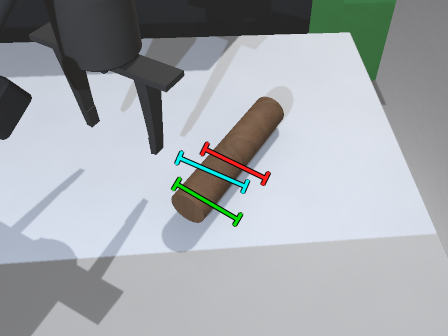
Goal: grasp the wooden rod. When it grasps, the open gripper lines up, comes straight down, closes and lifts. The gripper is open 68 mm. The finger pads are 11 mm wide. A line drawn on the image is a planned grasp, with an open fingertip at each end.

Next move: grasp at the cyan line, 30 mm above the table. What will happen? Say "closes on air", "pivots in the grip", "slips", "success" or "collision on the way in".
slips
